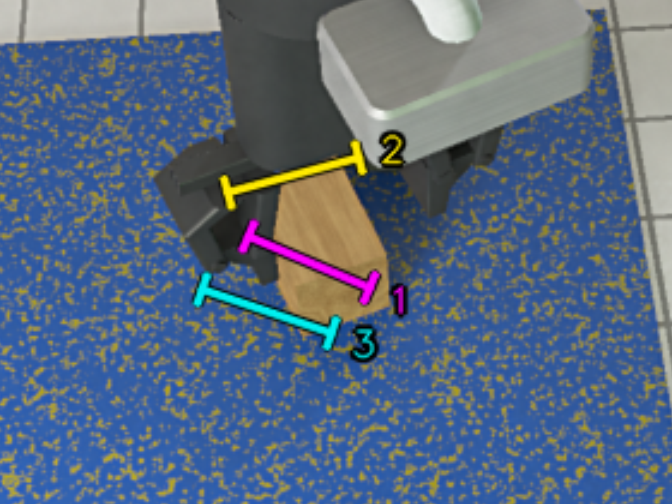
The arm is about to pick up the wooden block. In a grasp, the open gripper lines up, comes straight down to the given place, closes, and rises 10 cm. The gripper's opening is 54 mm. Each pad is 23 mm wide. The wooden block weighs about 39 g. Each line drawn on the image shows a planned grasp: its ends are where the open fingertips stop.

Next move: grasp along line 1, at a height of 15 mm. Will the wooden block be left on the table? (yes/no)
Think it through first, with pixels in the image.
Open fingertips: (248, 236) and (369, 287)
Way in: a finger hits the wooden block at (379, 241).
Answer: yes
